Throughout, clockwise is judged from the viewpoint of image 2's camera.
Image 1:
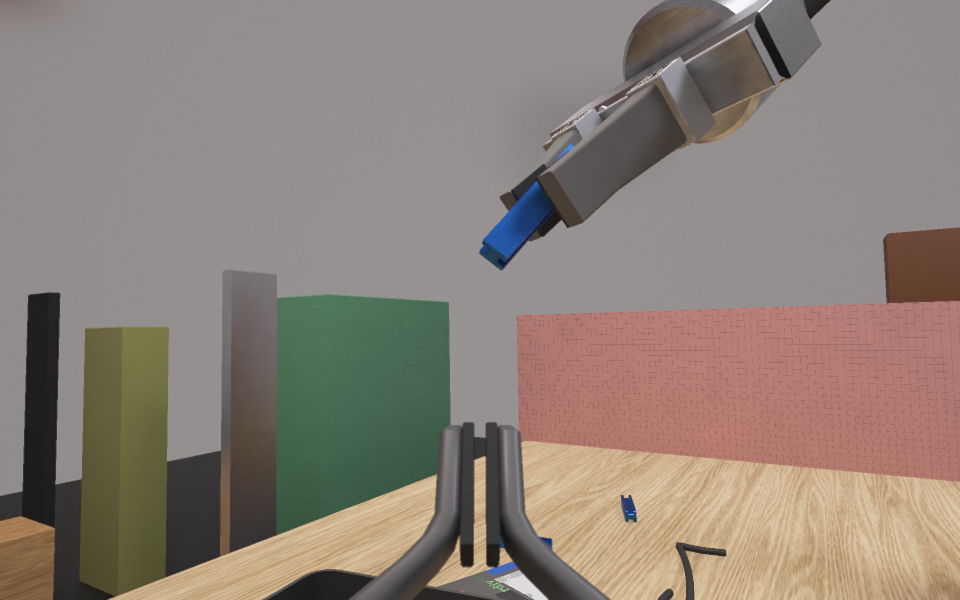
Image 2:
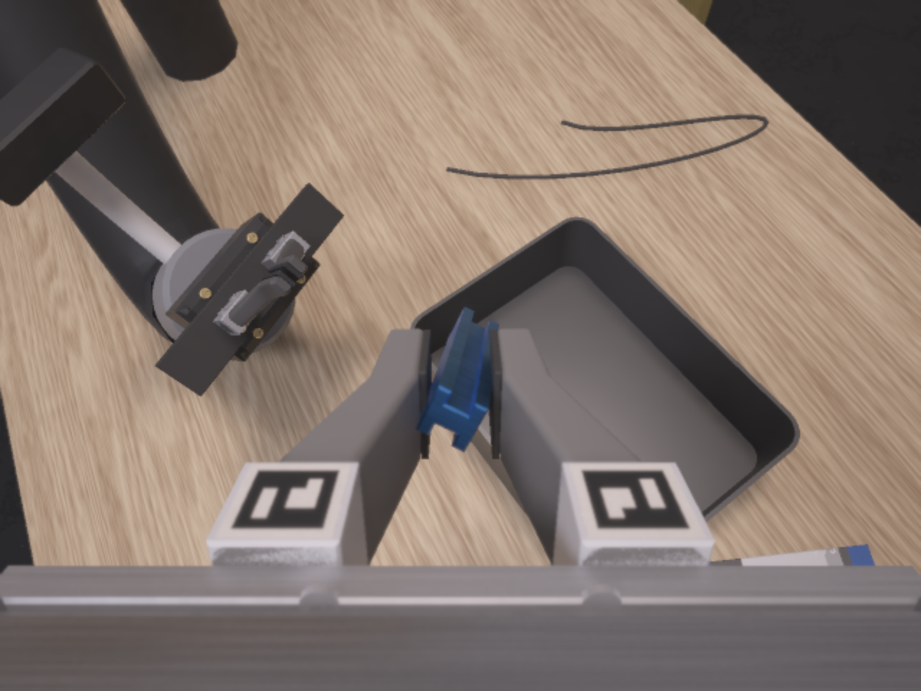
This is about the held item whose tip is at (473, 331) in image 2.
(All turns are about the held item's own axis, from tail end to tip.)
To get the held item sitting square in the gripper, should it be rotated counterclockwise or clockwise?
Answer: counterclockwise
